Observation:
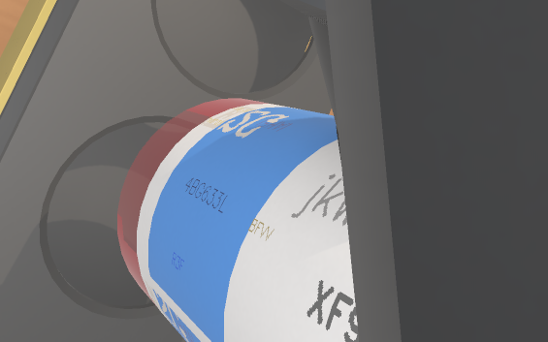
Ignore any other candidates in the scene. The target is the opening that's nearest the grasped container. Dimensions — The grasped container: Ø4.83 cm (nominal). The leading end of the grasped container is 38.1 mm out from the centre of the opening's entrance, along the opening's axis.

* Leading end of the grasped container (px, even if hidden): (226, 205)
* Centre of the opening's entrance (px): (153, 218)
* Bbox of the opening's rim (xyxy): [48, 123, 239, 311]
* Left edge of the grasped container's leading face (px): (124, 223)
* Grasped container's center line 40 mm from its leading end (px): (329, 263)
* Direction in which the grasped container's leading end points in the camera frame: [-0.56, -0.12, 0.82]
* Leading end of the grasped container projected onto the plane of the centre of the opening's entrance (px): (167, 172)
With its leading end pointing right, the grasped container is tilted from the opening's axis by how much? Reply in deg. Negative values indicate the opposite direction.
0.0
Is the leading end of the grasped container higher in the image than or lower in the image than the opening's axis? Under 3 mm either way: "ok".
Higher
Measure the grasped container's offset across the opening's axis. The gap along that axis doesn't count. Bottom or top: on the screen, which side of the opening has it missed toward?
top
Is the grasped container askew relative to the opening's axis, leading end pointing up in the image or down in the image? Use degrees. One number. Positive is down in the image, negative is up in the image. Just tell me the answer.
0.0
